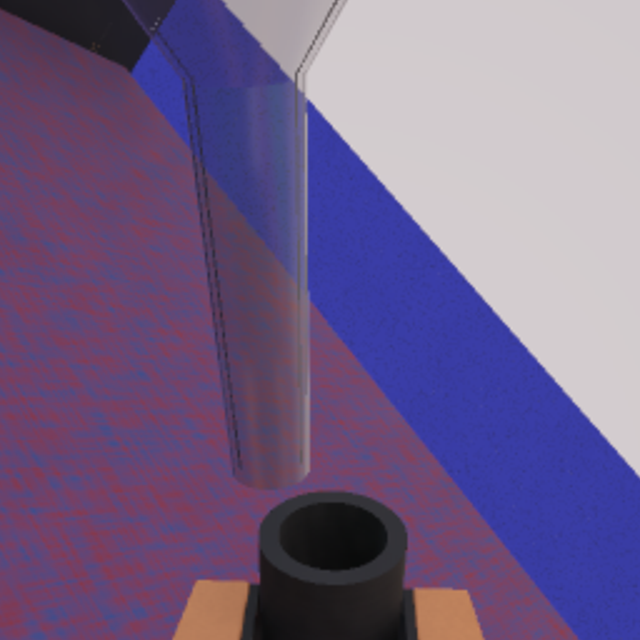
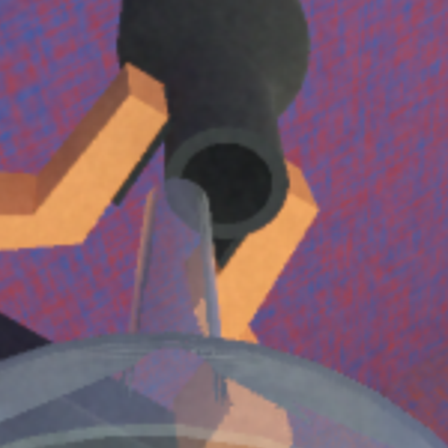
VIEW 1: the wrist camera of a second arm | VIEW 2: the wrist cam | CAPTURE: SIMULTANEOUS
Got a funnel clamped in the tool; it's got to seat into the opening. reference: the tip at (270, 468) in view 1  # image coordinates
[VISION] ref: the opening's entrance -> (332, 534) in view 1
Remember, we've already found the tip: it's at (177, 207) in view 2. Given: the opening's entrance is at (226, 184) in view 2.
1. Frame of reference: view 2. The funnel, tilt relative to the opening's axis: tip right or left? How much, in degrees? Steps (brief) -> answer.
Tip at (177, 207)
30 mm back along its center line: (174, 330)
If it were straight, that would be at (179, 342)
The difference has a component of 3.7 px left
At about 8.97 px/mm, that's 3.7 / 8.97 = 0.4 mm
Its tail end leans asin(0.4 / 30) = 1° that way, so its tip points right
So: Right, 1 degree
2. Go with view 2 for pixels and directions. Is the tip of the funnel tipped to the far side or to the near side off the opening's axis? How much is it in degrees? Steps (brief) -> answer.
If it were straight, the funnel would be seen about 30° from end-on
It's seen about 27° from end-on
Its tail end leans 30 - 27 = 3° to the near side, so its tip points to the far side
So: Far side, 3 degrees
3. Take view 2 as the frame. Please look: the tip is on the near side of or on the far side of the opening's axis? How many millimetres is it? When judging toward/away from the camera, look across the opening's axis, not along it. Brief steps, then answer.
View 2: tip at (177, 207), opening at (226, 184)
View 1: tip at (270, 468), opening at (332, 534)
Let g be the gap along the axis, d the offset away from view 2's camera, and s the offset to the right in view 2
s ≈ -7.1 mm
In view 2 it looks 2.6 mm out along the axis: 0.48 g + 0.88 d + 0.04 s = 2.6
In view 1 it looks 7.2 mm out along the axis: 0.78 g - 0.5 d + 0.38 s = 7.2
Solving: g = 11.0 mm, d = -2.7 mm
So: Near side, 2.7 mm
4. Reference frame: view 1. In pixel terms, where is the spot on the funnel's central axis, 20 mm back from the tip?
(259, 300)
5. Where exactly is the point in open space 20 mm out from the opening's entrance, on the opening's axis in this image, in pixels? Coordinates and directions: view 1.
(337, 390)
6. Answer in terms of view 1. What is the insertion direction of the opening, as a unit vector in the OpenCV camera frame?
[-0.01, 0.80, 0.60]
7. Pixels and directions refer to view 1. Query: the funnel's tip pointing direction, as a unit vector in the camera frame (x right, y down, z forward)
[0.04, 0.82, 0.57]
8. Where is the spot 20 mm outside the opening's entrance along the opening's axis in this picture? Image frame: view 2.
(233, 259)
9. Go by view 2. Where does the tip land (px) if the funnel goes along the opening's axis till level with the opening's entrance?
(176, 169)
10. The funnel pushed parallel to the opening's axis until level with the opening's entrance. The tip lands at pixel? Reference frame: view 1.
(272, 543)
